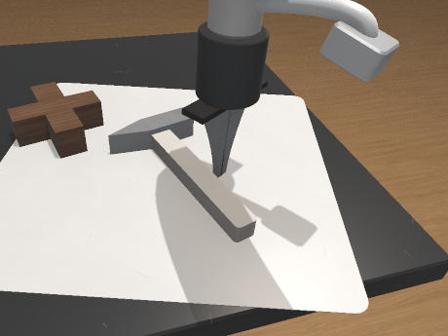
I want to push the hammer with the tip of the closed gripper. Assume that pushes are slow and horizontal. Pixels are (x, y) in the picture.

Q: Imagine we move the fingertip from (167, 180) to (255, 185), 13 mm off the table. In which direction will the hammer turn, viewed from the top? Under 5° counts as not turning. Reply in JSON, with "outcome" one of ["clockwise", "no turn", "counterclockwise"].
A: {"outcome": "counterclockwise"}
